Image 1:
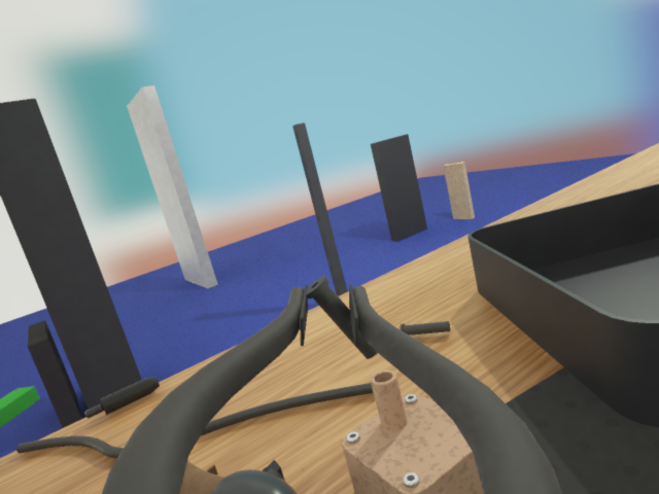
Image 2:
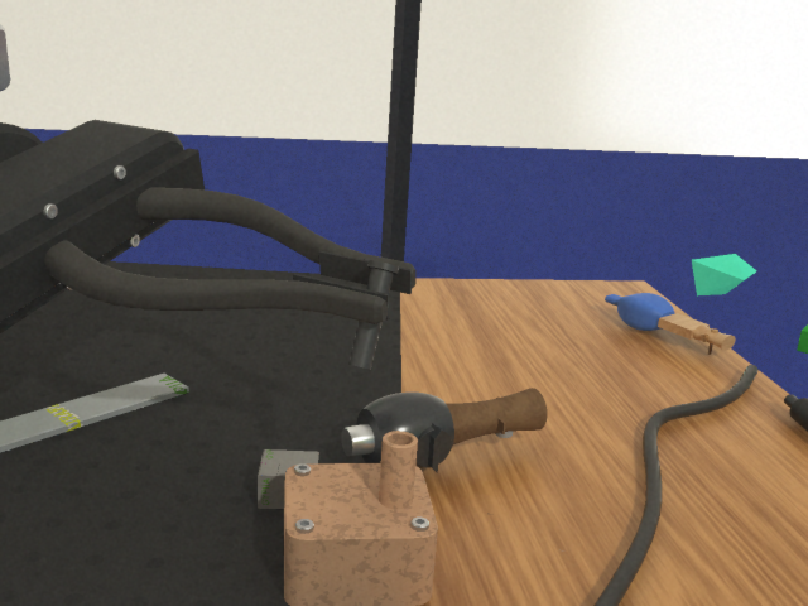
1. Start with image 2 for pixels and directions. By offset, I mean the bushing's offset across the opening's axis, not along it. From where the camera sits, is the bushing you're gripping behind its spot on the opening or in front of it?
Behind

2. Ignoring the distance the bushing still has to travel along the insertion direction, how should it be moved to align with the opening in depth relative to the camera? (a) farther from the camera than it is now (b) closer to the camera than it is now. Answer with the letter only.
b

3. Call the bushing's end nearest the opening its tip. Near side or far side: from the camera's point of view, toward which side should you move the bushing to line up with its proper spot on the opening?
Near side

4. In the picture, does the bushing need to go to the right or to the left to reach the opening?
It needs to go to the right.

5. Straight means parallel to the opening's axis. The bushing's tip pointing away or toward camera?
toward

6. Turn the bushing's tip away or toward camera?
away

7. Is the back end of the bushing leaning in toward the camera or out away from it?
away

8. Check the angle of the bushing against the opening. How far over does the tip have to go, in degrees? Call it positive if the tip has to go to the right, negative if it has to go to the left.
+9.8°

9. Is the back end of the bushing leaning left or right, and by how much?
Right, 9.8°

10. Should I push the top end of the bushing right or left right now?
Left
